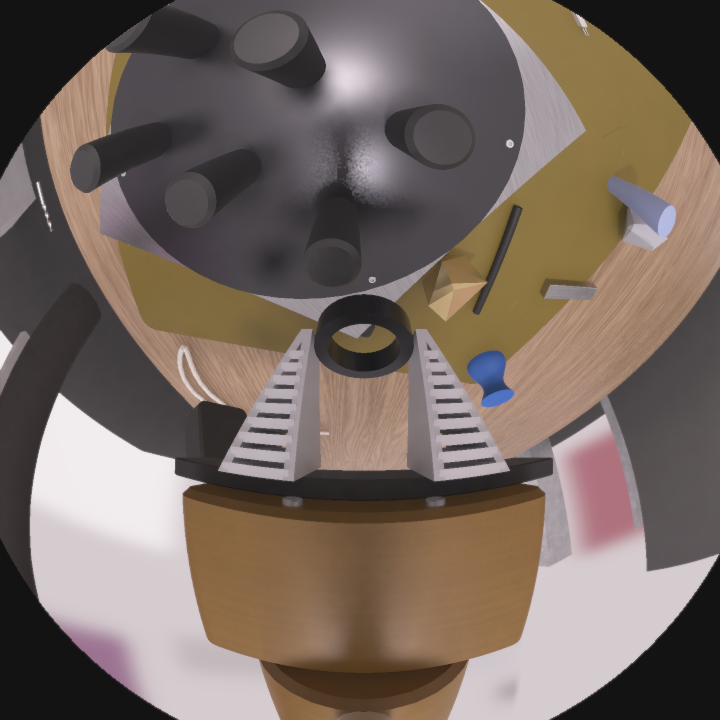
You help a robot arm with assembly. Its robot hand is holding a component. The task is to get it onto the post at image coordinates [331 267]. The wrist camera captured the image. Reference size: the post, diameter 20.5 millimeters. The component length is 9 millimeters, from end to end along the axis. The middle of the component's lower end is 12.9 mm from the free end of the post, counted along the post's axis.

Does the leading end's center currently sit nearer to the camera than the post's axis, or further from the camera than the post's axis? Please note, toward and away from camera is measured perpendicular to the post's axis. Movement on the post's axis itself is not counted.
Further
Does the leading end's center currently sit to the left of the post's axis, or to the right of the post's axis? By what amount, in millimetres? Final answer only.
11 mm right
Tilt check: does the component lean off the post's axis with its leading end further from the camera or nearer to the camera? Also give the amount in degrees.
2° further
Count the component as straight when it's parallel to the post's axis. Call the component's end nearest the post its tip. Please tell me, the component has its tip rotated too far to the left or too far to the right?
Too far to the right.
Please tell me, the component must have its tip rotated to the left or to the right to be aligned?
To the left.
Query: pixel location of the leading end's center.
(363, 331)
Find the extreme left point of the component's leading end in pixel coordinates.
(317, 329)
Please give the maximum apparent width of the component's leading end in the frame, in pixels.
93
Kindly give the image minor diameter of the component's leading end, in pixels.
66
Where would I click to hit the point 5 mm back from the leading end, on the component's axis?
(363, 341)
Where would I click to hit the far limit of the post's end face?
(332, 286)
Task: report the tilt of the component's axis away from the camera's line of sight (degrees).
45
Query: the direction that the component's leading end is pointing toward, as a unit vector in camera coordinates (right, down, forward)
[0.00, -0.78, 0.62]
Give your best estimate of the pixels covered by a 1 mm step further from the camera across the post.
2.4
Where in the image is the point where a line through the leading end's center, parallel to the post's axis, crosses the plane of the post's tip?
(362, 306)
